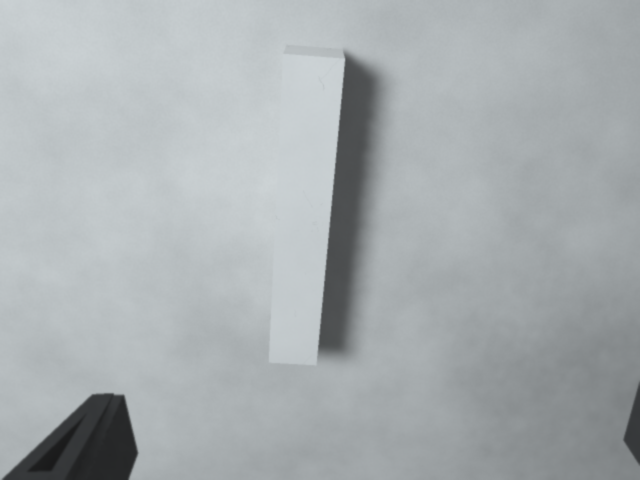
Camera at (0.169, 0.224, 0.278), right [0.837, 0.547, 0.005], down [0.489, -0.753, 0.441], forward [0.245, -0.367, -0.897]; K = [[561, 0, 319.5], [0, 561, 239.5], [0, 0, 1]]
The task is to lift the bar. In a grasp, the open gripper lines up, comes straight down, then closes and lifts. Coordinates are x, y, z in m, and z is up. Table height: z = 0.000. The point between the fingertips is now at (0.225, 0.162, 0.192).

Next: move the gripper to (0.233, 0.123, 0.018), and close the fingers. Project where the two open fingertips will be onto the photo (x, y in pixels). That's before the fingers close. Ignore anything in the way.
(215, 229) and (413, 222)

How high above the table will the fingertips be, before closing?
0.018 m

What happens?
It's held firmly, and lifts cleanly.

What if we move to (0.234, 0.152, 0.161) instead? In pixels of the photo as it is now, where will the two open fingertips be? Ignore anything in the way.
(183, 378) and (569, 367)

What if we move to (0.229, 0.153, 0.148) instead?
(176, 336) and (538, 325)

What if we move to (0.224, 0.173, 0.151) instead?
(193, 280) and (582, 268)

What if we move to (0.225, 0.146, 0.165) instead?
(136, 386) and (530, 374)

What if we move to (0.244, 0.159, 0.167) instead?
(225, 390) and (627, 378)
